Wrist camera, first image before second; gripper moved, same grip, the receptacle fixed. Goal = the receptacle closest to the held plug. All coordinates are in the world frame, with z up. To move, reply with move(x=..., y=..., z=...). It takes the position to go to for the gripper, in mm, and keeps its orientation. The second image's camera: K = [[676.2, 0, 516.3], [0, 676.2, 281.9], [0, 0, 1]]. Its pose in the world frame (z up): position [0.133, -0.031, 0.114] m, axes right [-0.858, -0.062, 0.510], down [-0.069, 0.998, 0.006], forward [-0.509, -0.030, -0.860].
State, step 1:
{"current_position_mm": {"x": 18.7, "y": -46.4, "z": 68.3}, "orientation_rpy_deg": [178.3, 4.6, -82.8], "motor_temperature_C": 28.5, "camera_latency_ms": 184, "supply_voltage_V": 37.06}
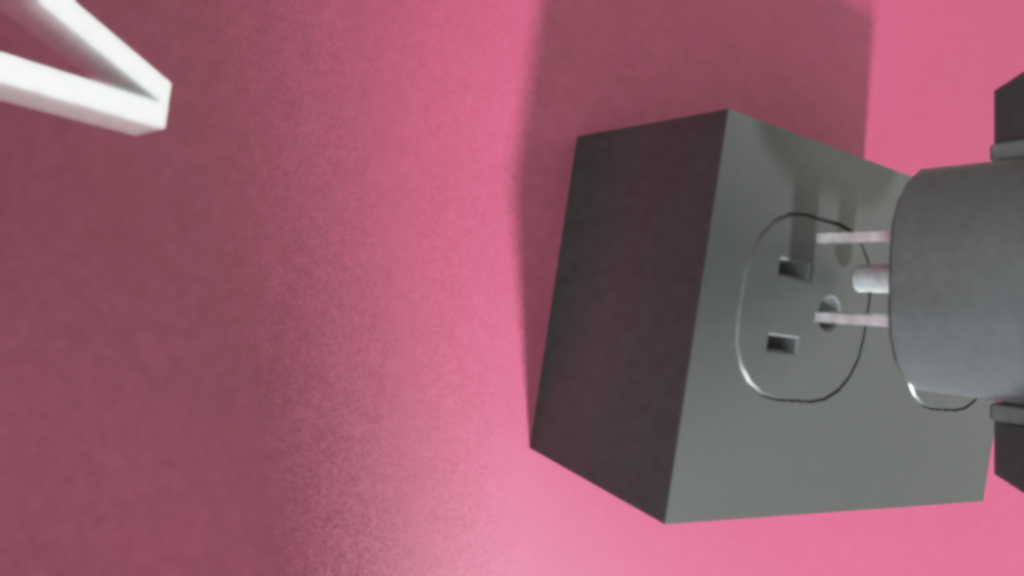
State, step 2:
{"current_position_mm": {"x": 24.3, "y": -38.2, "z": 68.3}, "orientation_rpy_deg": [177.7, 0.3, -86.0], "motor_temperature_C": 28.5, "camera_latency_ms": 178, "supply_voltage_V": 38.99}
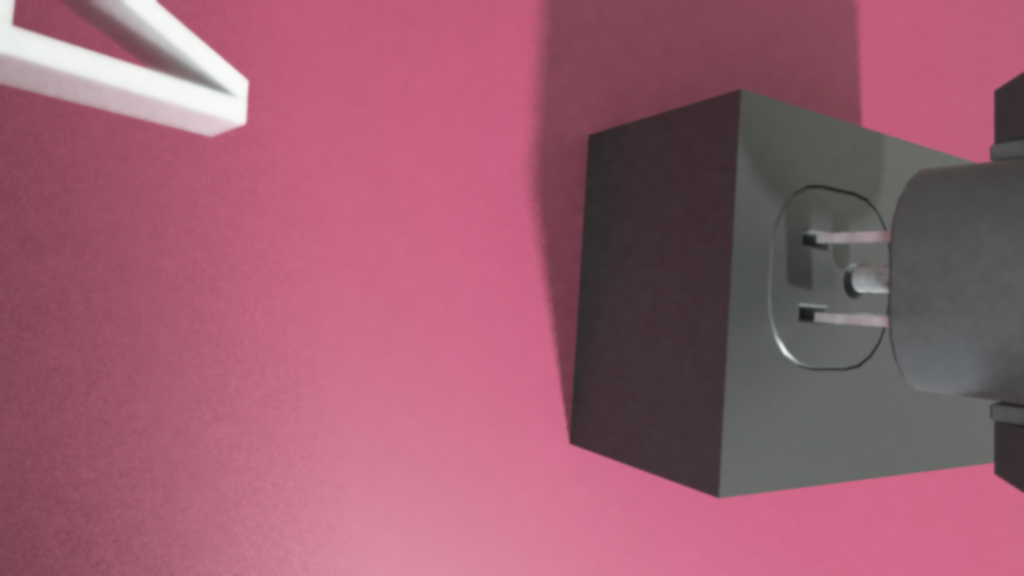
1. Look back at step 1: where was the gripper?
{"x": 18.7, "y": -46.4, "z": 68.3}
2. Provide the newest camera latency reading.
178 ms
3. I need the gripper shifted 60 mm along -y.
move(x=24.3, y=-98.2, z=68.3)
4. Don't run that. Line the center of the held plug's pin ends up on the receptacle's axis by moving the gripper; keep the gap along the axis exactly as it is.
move(x=20.9, y=-38.2, z=68.3)
